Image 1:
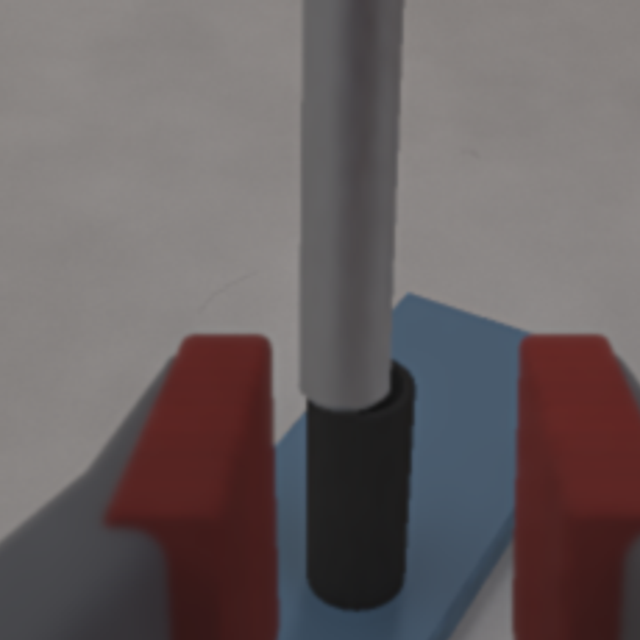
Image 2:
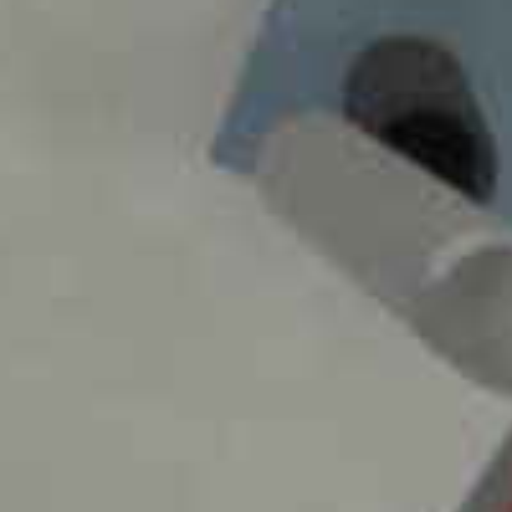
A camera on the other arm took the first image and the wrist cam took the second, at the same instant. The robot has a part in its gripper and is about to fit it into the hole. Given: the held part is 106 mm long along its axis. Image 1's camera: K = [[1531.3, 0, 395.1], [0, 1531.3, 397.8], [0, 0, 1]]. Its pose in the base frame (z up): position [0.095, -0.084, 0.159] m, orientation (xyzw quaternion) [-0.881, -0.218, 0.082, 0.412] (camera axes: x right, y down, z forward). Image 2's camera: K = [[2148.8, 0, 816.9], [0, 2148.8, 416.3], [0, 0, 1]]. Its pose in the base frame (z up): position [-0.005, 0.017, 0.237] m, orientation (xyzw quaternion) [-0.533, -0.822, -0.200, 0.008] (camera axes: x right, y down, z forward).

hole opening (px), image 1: (360, 384)
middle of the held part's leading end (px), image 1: (343, 394)
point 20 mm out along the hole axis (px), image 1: (364, 248)
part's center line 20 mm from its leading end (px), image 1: (347, 228)
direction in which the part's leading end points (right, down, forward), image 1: [-0.04, 0.90, 0.44]
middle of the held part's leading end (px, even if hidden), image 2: (310, 169)
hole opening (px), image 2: (425, 166)
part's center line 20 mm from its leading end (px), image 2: (377, 218)
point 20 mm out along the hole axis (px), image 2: (438, 218)
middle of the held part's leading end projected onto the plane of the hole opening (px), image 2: (310, 152)
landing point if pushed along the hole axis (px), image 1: (343, 439)
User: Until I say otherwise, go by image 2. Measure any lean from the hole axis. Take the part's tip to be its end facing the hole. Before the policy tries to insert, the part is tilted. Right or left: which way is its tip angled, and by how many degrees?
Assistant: Left, 15 degrees
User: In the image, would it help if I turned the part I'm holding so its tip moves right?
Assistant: Yes
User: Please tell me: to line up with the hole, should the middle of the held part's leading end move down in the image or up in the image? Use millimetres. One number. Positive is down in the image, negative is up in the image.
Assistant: +1.8
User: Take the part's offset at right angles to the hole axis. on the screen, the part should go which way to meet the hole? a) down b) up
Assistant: a
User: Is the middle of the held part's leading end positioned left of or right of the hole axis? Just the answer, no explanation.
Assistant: left
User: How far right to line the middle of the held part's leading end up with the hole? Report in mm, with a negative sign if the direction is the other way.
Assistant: +10.2
